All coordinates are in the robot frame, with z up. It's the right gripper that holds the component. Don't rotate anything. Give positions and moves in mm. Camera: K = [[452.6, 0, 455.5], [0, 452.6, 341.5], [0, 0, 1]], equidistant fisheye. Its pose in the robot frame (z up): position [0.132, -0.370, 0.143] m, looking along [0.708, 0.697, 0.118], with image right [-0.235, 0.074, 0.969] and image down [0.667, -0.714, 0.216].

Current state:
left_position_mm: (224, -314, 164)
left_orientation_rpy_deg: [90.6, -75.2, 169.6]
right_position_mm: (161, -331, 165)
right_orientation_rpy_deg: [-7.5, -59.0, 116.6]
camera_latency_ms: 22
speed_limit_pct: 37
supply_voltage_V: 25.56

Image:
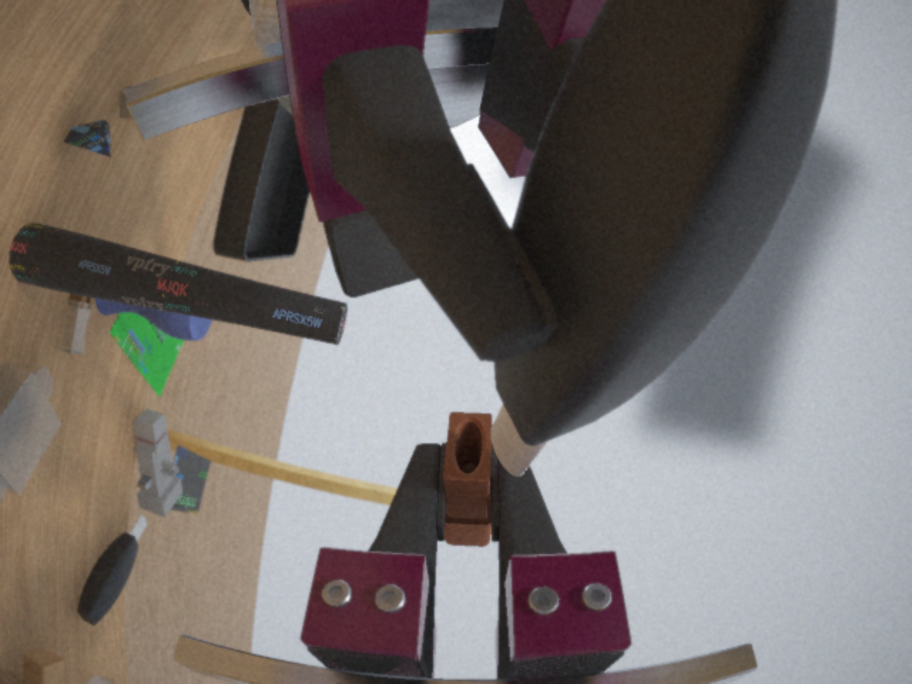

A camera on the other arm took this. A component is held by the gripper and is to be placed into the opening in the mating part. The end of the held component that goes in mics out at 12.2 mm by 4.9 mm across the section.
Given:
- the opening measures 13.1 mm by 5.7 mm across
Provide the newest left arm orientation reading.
[90.6, -75.2, 169.6]
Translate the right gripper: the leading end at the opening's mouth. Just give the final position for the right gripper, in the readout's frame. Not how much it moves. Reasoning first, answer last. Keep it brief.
Now at (161, -331, 165)
Move by (5, 3, -7)
x: 161 + 5 = 166
y: -331 + 3 = -328
z: 165 - 7 = 158
=> (166, -328, 158)
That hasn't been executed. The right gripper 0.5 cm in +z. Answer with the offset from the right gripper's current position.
(0, 0, 5)
